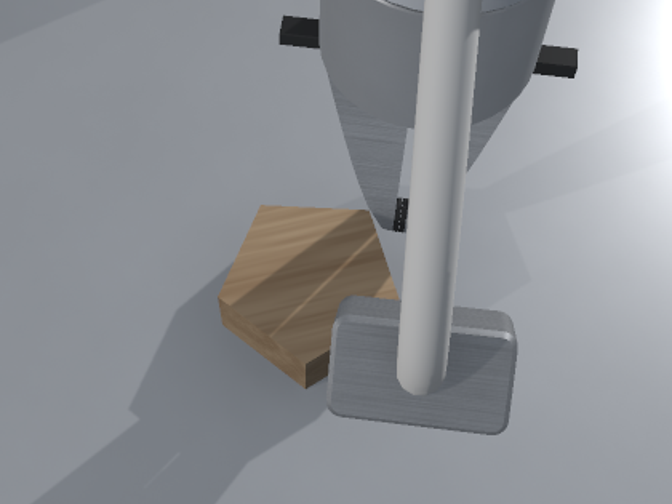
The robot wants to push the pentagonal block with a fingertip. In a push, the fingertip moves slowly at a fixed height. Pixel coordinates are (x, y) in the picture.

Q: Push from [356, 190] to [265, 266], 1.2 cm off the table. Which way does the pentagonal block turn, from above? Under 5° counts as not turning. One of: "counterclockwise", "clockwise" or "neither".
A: counterclockwise
